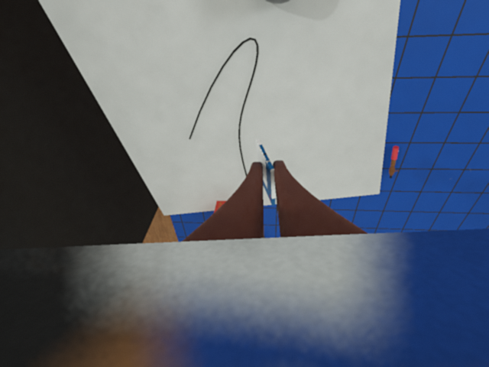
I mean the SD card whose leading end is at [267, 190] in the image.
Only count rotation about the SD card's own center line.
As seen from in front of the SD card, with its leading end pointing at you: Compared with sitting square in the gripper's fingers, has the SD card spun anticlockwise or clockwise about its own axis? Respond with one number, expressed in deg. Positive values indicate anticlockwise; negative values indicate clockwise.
-17
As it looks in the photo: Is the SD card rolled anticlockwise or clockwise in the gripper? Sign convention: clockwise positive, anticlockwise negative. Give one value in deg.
-17
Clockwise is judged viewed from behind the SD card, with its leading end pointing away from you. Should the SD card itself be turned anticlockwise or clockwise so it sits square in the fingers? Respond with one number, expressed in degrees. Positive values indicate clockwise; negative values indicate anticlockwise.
17
